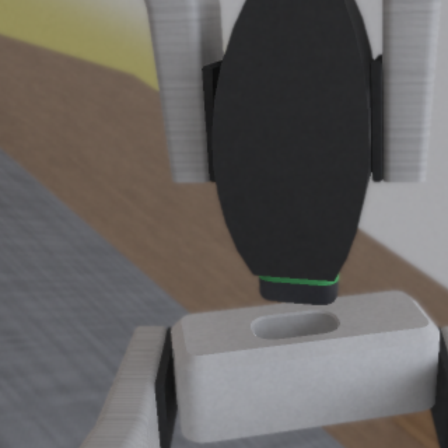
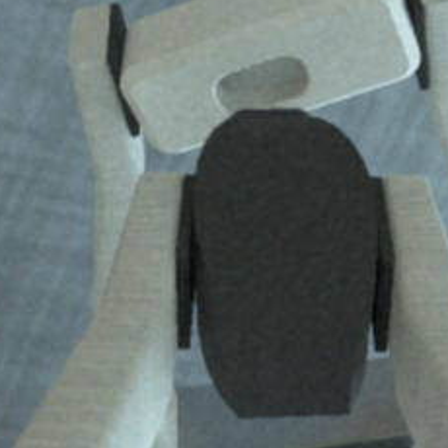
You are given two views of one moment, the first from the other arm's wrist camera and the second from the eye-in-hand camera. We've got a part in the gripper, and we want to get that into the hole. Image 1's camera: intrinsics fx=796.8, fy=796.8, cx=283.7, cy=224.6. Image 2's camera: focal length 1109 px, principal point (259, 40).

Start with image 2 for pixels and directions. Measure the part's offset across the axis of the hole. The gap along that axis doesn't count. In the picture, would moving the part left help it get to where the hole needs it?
Yes
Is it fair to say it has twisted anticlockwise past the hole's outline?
No
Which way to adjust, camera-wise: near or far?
Near.
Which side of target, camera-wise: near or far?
Far.
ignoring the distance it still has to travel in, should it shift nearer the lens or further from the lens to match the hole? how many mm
nearer the lens, 2.4 mm
